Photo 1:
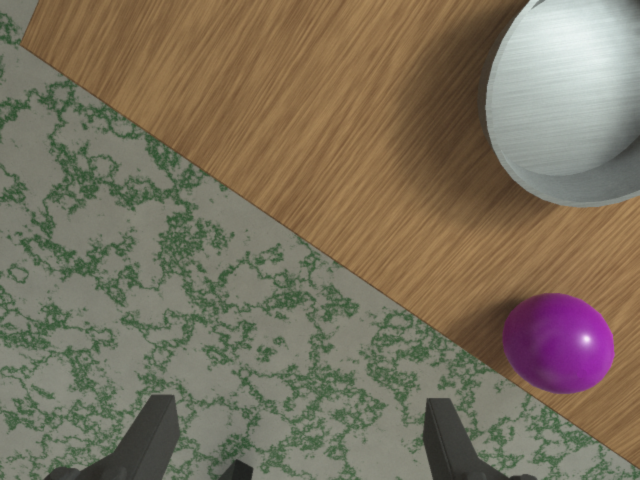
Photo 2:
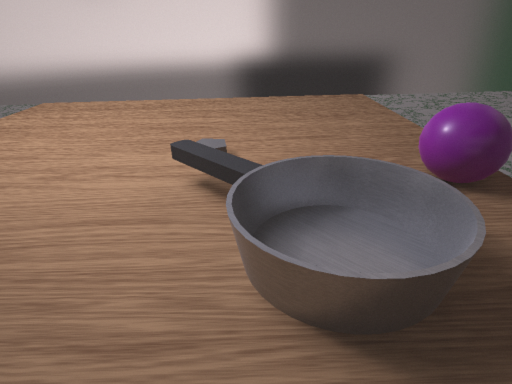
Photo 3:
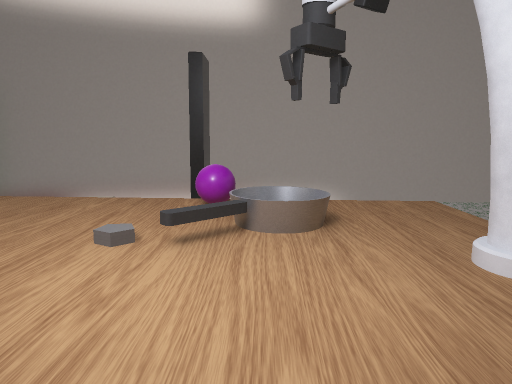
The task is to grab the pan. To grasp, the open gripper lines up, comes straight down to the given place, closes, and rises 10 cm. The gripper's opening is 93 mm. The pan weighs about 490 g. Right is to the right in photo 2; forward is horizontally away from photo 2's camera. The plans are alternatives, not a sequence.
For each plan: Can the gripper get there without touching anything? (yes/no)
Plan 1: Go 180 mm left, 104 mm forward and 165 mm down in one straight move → no
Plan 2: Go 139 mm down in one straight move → yes
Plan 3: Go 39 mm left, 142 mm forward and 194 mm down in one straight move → no
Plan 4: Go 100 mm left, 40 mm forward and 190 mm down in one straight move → no
